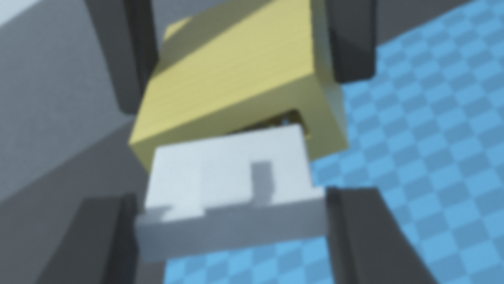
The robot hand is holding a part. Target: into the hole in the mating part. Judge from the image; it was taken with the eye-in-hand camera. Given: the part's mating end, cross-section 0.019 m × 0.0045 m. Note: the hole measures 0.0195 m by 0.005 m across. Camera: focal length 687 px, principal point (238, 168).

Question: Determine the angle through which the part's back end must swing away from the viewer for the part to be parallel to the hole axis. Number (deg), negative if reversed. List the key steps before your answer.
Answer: Leading end at (230, 150)
10 mm back along its center line: (231, 189)
If it were straight, that would be at (225, 198)
The difference has a component of 9.1 px toward the viewer
At about 6.57 px/mm, that's 9.1 / 6.57 = 1.4 mm
Its back end leans asin(1.4 / 10) = 8° that way, so its leading end points away from the viewer
=> 8
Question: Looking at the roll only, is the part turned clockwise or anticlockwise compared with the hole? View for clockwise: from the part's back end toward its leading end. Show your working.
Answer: Across its leading end, its midline runs from (159, 161) to (303, 138)
Matched to the hole, that would run from (167, 178) to (297, 121)
So it's rolled about 16° clockwise
=> Clockwise
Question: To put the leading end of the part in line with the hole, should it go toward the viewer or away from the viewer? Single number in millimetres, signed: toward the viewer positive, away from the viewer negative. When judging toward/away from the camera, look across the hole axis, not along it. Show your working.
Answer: Leading end at (230, 150), hole at (238, 146)
Gap along the axis ≈ 3.3 mm
Pushed straight in, it lands at (232, 136)
Its miss has a component of 9.8 px toward the viewer
Scale that way ≈ 6.1 px/mm
Offset = 9.8 / 6.1 = 1.6 mm
=> -1.6
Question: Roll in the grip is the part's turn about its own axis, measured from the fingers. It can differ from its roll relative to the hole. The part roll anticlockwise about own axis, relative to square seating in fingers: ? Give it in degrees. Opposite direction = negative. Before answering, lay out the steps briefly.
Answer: Across its leading end, its midline runs from (159, 161) to (303, 138)
Square in the fingers, that would run from (158, 153) to (303, 147)
So it's rolled about 8° anticlockwise
=> 8
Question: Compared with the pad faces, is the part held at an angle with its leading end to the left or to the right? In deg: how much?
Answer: 0°
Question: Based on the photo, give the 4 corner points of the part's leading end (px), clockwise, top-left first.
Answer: (155, 146), (300, 123), (305, 153), (163, 176)
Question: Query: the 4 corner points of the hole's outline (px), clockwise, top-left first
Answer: (166, 156), (297, 106), (312, 136), (184, 182)
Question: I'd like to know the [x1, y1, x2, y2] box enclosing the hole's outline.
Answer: [166, 106, 312, 182]
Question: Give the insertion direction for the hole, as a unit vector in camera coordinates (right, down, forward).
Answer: [0.06, -0.60, 0.80]
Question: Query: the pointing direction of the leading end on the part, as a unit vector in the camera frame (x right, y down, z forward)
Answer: [-0.02, -0.49, 0.87]
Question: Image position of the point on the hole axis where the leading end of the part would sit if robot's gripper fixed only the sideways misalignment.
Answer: (236, 161)
